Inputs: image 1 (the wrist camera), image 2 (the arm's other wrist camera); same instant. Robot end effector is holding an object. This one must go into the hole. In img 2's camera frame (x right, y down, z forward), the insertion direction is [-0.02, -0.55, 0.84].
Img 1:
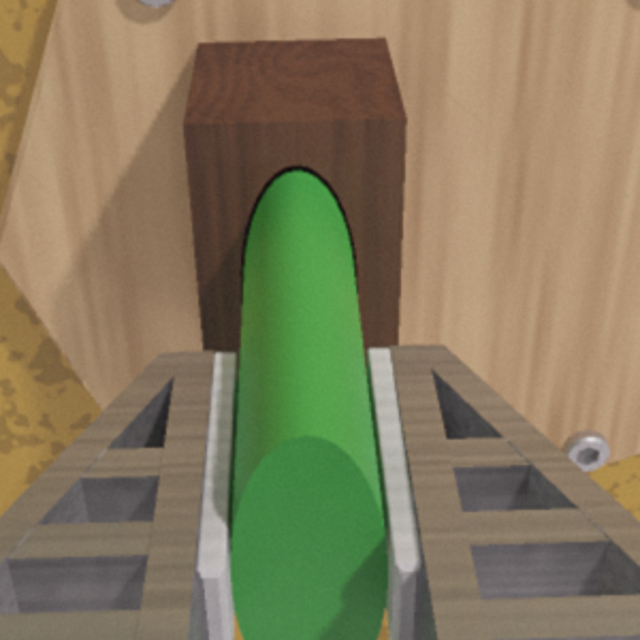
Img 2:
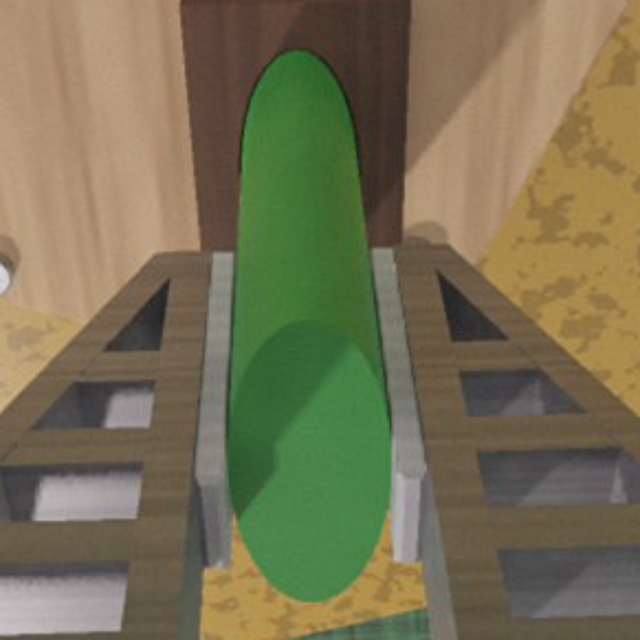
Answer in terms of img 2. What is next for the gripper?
It's lined up and straight, so slide it straight in.
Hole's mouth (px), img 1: (299, 290)
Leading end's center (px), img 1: (299, 293)
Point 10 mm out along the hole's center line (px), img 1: (301, 345)
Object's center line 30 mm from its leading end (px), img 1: (306, 490)
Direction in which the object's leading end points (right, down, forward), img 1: [-0.02, -0.55, 0.84]
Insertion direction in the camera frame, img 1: [-0.02, -0.55, 0.84]
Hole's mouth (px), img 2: (299, 179)
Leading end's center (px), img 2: (299, 178)
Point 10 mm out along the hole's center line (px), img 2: (301, 235)
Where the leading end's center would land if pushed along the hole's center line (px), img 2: (299, 177)
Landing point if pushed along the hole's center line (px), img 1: (299, 292)
